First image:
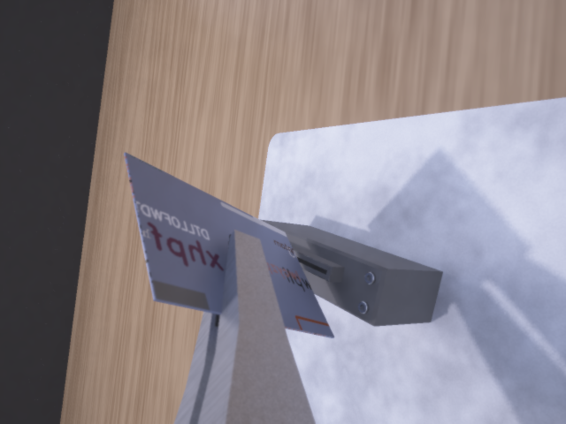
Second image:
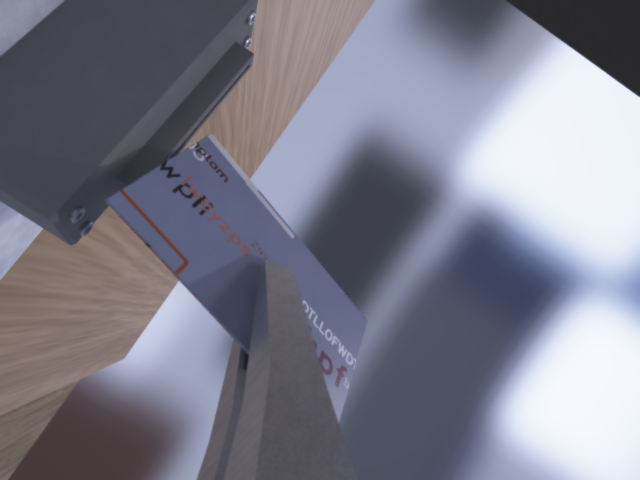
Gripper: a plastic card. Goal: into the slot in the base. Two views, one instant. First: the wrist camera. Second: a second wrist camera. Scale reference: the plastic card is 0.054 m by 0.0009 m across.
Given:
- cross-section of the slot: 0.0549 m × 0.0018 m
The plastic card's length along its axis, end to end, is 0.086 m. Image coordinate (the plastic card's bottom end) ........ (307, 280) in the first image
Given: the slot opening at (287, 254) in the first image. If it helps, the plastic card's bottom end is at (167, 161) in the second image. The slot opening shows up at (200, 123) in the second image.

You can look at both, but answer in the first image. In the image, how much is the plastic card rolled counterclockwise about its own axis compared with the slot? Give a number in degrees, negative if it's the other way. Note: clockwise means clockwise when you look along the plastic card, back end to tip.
-36

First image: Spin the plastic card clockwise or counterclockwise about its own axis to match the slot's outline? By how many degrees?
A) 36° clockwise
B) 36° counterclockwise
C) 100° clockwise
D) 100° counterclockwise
B

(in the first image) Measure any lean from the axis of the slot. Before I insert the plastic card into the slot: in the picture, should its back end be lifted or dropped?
Dropped

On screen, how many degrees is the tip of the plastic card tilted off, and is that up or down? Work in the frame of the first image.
12°, down

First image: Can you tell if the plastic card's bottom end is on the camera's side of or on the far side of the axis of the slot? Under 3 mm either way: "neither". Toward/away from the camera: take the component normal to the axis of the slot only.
Camera's side

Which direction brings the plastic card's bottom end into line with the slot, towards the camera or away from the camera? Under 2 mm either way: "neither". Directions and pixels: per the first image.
Away

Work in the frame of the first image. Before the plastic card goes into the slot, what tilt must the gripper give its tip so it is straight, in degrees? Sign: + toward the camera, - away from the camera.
+16°

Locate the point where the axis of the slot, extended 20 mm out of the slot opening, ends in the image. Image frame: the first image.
(251, 252)

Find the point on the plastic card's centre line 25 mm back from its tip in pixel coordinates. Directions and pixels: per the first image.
(271, 267)

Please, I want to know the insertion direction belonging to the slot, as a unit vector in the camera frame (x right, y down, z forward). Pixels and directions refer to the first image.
[0.80, 0.11, 0.59]

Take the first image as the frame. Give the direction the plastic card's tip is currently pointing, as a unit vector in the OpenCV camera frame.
[0.58, 0.33, 0.74]

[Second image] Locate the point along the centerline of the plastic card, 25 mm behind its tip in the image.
(226, 229)

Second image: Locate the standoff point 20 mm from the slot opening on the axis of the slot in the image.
(255, 160)

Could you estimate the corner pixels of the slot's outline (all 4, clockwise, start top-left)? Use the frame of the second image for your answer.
(249, 64), (248, 67), (145, 190), (145, 188)

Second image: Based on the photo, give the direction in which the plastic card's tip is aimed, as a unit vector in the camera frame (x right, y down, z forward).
[-0.62, -0.75, -0.23]

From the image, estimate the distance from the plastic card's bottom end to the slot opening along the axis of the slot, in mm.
1.5

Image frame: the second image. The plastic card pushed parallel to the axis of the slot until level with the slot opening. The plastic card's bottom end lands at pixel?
(162, 158)

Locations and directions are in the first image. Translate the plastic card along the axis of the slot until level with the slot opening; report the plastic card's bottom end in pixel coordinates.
(309, 280)

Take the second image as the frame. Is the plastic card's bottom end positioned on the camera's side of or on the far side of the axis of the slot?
Camera's side

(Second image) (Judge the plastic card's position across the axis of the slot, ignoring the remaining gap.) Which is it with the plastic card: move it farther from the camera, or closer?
Move it farther from the camera, 13.1 mm.
